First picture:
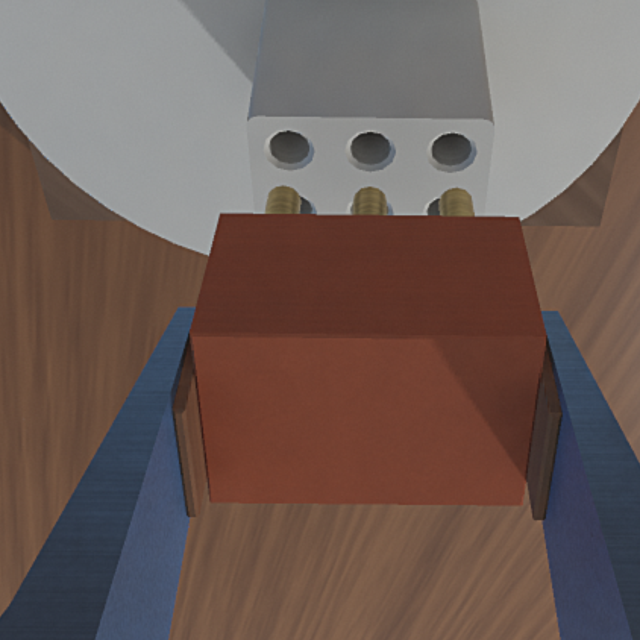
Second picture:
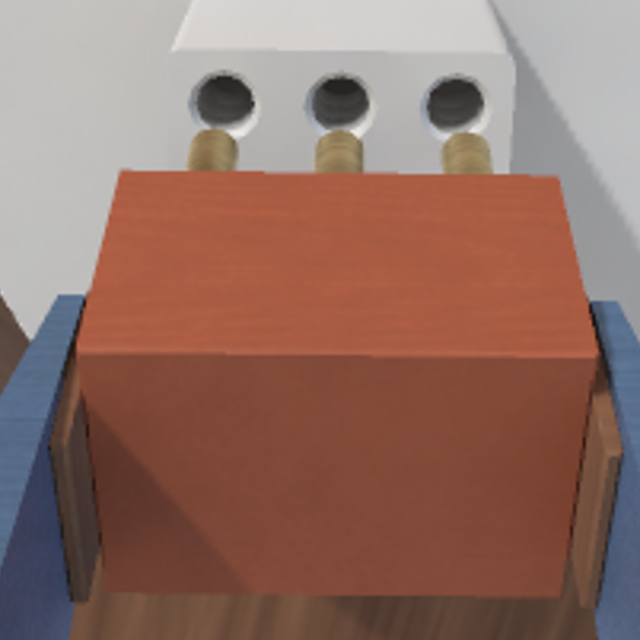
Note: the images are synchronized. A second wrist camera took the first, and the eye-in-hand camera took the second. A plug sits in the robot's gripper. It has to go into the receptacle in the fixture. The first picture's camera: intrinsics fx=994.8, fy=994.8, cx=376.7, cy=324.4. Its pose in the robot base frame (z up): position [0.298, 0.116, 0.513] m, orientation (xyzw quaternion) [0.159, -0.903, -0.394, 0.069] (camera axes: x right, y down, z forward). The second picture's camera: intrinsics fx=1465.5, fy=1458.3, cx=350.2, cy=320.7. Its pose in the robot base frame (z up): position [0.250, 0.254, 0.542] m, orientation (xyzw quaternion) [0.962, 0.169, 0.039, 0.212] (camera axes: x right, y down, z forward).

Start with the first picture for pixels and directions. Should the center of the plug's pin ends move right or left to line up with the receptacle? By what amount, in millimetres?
0.0 mm

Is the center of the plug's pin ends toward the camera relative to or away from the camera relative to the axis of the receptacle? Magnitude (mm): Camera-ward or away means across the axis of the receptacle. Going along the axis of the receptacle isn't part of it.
0.2 mm toward

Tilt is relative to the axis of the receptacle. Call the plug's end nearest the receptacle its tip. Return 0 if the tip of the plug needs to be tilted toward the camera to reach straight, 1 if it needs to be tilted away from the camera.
0

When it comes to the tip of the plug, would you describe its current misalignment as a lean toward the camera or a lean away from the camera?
Away
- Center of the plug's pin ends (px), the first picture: (369, 238)
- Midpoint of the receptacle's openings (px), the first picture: (370, 183)
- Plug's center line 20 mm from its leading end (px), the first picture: (368, 320)
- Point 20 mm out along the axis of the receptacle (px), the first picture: (369, 275)
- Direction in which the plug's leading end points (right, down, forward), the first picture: [0.00, -0.59, 0.81]
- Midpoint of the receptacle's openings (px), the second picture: (339, 161)
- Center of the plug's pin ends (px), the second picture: (339, 205)
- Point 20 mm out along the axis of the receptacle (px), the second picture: (338, 230)
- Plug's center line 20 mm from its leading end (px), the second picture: (337, 325)
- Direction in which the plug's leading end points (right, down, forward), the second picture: [0.00, -0.59, 0.81]
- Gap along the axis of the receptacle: 12.7 mm
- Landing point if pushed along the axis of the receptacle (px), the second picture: (339, 163)
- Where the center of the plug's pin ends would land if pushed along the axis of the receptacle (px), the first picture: (370, 182)
